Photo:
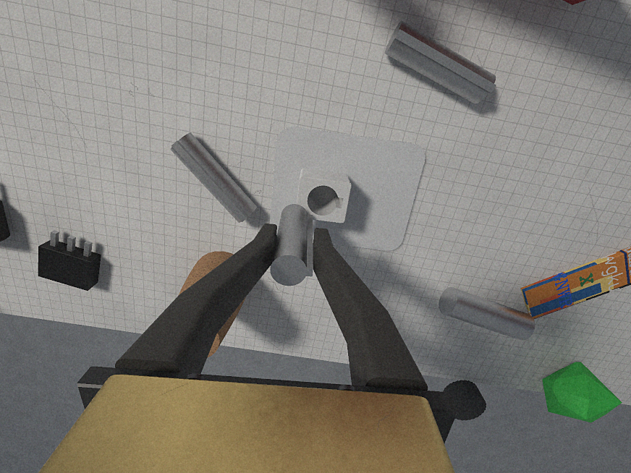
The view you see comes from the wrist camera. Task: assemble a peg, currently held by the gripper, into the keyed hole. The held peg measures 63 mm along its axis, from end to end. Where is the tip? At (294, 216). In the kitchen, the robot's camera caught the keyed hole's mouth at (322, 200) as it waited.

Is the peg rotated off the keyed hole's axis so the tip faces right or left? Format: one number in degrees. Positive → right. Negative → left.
-0.9
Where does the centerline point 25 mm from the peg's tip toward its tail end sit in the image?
(292, 234)
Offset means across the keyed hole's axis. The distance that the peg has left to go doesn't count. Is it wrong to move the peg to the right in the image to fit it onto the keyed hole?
No
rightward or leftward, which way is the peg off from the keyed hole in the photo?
leftward
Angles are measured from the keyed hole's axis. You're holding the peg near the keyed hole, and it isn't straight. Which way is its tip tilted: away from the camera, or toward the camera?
toward
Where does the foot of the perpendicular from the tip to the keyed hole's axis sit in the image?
(322, 201)
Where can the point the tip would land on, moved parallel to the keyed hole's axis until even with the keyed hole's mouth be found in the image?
(294, 216)
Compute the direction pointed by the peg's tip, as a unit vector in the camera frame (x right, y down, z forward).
[0.00, -0.48, 0.87]
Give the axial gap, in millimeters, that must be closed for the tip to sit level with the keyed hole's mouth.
0.8 mm
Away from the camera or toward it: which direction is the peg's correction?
Toward the camera.
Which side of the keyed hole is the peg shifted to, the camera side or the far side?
The far side, 11.3 mm.
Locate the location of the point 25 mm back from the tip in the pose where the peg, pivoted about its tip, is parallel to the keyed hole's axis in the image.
(291, 231)
